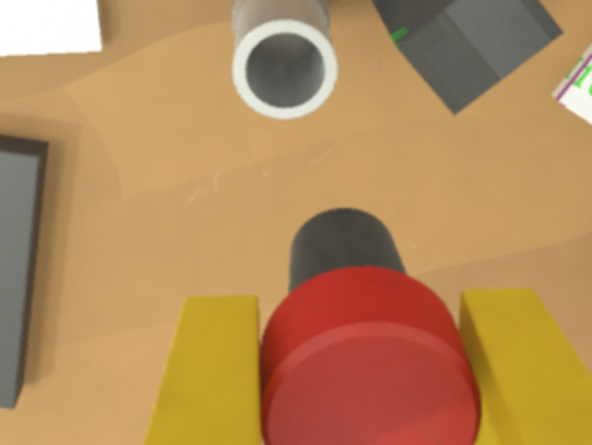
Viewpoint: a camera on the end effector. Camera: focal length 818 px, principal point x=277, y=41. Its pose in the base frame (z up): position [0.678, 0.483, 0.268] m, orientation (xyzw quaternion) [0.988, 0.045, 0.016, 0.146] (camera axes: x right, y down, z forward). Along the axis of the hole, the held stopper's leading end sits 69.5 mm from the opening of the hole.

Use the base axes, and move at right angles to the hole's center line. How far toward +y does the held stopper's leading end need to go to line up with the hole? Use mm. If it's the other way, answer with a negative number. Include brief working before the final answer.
Move to the right ≈ -6.2 mm, along [0.98, 0.22, 0.00]
Move away from the viewer ≈ -7.3 mm, along [0.22, -0.98, 0.00]
y: -6.2 × 0.22 + -7.3 × -0.98 = 5.8 mm
Final answer: 5.8
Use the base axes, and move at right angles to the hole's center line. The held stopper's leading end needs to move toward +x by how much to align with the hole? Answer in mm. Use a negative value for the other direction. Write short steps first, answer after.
Move to the right ≈ -6.2 mm, along [0.98, 0.22, 0.00]
Move away from the viewer ≈ -7.3 mm, along [0.22, -0.98, 0.00]
x: -6.2 × 0.98 + -7.3 × 0.22 = -7.7 mm
Final answer: -7.7
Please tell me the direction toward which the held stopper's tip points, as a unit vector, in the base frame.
[0.00, 0.00, -1.00]
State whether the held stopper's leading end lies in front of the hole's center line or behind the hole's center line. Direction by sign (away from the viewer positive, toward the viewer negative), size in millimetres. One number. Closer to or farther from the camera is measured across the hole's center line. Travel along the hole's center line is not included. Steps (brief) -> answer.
Tip at x=342, y=255, hole at x=285, y=71
Gap along the axis ≈ 69.5 mm
Pushed straight in, it lands at x=315, y=96
Its miss has a component of 29.2 px away from the viewer
Scale that way ≈ 4.0 px/mm
Offset = 29.2 / 4.0 = 7.3 mm
Final answer: 7.3
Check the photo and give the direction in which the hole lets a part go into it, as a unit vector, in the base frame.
[0.00, 0.00, -1.00]
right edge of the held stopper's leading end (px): x=395, y=248
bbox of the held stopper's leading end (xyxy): [289, 207, 395, 300]
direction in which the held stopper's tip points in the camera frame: [-0.02, -0.29, 0.96]
